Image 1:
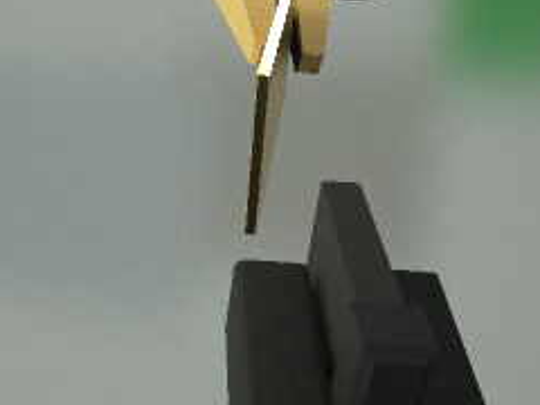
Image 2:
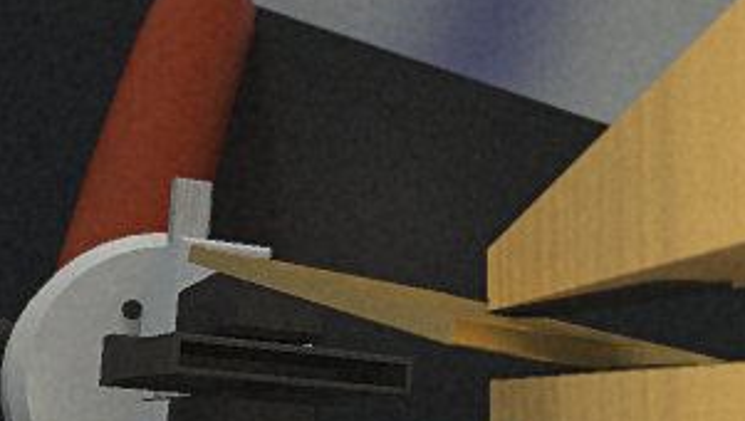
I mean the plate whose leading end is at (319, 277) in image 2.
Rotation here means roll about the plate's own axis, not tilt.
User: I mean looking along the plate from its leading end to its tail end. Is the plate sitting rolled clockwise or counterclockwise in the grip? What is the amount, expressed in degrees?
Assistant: counterclockwise, 8°
